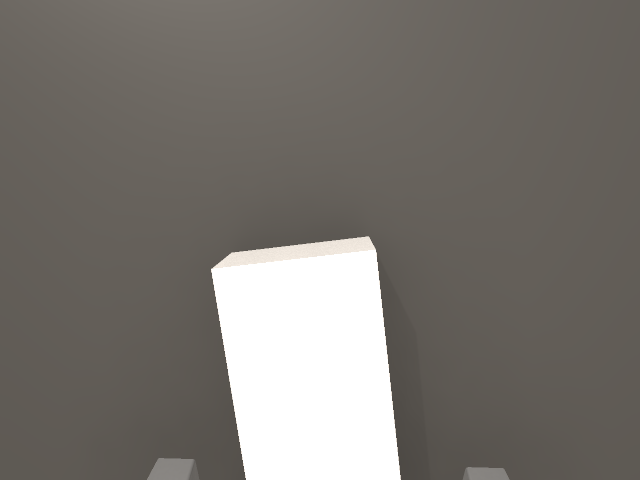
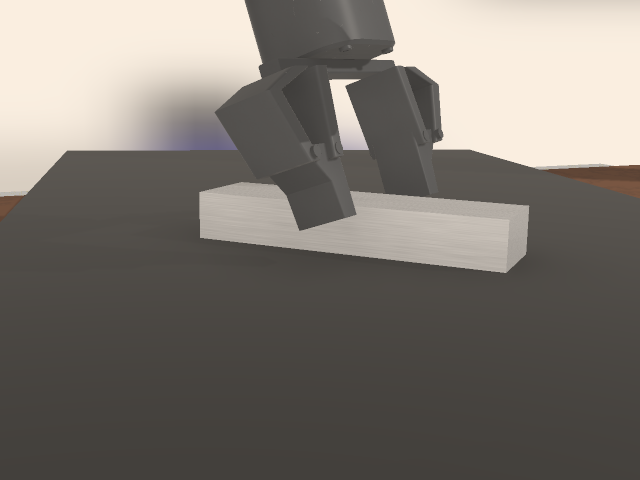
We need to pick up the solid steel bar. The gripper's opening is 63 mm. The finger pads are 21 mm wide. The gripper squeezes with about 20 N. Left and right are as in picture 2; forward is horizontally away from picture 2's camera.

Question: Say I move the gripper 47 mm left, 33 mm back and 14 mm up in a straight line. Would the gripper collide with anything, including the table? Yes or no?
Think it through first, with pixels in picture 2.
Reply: Path of the gripper's tip: (374, 210) to (253, 184)
Height above the table: 16 mm to 30 mm
After 16 mm, a finger hits the solid steel bar at (380, 194).
Answer: Yes
